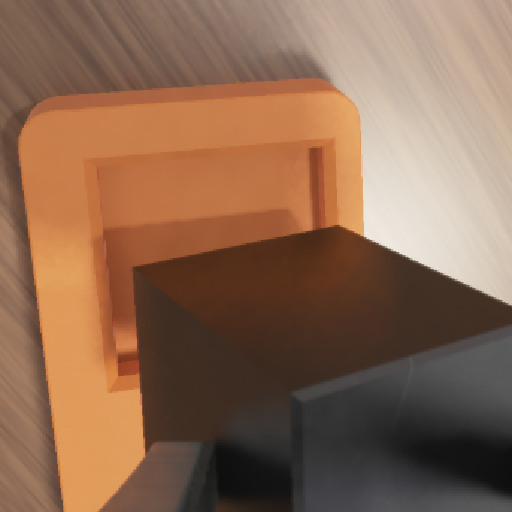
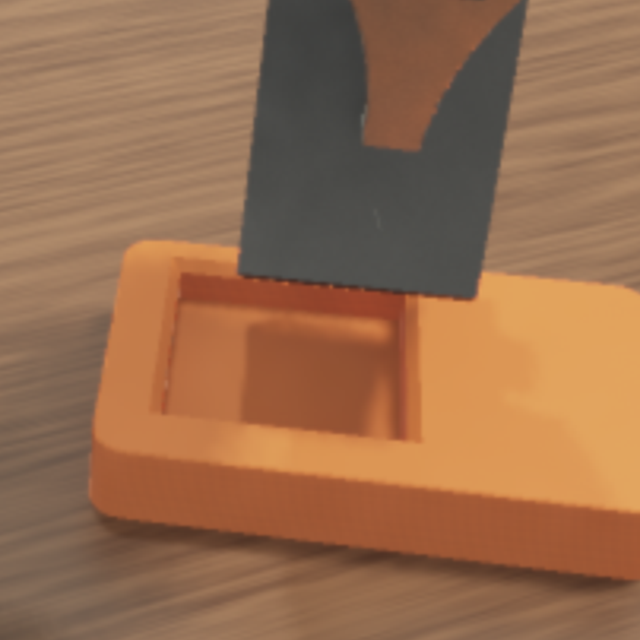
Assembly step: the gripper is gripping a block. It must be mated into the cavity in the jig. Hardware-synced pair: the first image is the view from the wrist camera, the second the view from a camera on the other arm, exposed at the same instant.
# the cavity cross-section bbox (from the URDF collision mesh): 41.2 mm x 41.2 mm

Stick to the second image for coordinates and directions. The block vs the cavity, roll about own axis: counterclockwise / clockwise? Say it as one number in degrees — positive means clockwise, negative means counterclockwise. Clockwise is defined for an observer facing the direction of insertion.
2

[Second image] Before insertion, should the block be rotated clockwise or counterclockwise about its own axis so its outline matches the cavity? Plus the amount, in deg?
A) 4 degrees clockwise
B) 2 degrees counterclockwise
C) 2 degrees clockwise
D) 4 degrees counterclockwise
B

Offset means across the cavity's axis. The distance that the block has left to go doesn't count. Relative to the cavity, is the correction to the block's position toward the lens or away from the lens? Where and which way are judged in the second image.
Toward the lens

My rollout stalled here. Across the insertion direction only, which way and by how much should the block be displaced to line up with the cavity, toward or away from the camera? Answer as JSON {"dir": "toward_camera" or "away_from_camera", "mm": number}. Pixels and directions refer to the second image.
{"dir": "toward_camera", "mm": 2}

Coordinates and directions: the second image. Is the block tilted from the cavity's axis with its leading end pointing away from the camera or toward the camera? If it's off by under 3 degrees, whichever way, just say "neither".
Toward

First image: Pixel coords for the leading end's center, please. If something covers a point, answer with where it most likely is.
(243, 348)

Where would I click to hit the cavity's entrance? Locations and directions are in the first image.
(221, 265)

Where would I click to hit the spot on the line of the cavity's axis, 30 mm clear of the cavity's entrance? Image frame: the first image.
(239, 331)

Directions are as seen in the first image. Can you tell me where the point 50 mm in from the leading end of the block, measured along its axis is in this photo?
(419, 485)

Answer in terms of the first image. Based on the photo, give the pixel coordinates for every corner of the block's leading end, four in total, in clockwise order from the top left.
(136, 269), (331, 229), (334, 414), (149, 475)

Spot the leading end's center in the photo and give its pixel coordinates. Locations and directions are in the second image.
(353, 259)

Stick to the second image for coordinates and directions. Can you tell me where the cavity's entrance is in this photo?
(289, 343)

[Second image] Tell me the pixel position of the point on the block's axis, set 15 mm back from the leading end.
(365, 172)

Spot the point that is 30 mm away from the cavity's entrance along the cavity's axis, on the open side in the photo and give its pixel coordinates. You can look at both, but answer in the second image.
(311, 201)

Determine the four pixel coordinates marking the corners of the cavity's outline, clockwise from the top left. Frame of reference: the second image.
(181, 263), (406, 286), (409, 434), (161, 406)

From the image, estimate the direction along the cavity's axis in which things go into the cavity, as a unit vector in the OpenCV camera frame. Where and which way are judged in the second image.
[0.00, 0.74, 0.67]

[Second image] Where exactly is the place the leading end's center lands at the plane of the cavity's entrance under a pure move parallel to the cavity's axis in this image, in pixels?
(338, 343)

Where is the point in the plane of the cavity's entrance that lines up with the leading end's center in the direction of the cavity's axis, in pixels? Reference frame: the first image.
(232, 306)

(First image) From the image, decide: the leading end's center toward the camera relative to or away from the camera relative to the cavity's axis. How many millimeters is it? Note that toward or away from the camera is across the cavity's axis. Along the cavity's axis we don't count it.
Away, 9 mm
